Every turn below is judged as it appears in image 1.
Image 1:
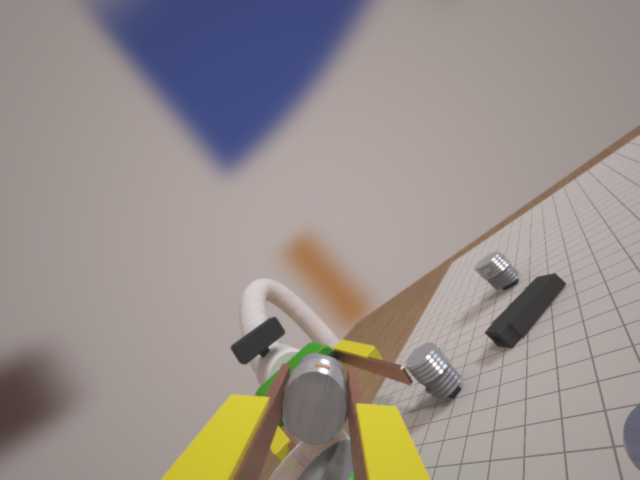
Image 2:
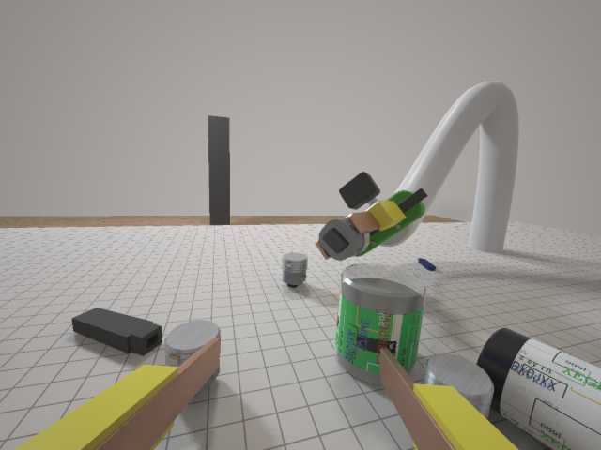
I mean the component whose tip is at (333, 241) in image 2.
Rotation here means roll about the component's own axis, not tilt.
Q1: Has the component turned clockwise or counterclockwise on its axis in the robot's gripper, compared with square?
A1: clockwise
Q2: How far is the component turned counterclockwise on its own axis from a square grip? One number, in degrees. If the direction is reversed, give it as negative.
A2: -10
